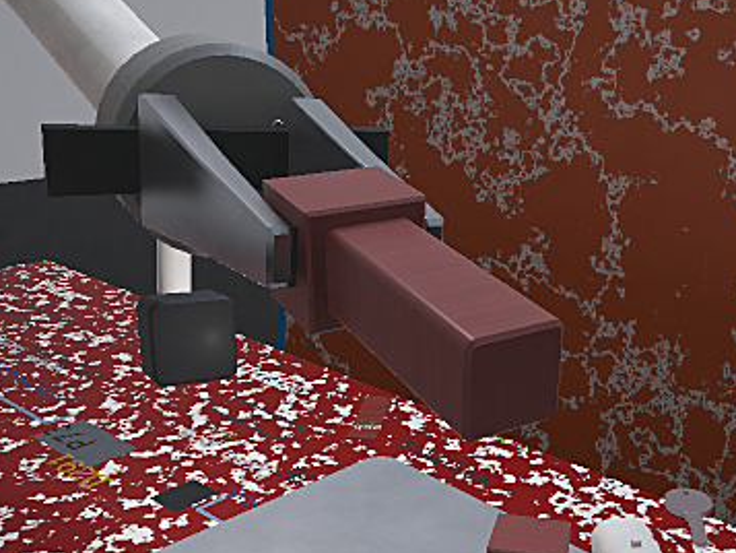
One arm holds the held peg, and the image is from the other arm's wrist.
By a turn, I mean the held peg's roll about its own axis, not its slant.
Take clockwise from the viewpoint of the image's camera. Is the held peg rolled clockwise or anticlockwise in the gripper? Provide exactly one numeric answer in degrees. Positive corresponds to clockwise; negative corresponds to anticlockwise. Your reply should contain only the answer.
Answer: -6
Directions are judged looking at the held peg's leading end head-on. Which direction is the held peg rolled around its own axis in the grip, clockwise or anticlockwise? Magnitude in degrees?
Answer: 6° anticlockwise
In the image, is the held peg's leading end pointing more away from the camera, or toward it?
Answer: toward
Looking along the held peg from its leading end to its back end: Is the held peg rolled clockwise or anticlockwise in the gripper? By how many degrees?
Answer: 6° anticlockwise
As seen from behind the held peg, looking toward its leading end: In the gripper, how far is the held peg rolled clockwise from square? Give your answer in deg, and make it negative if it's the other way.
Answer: 6
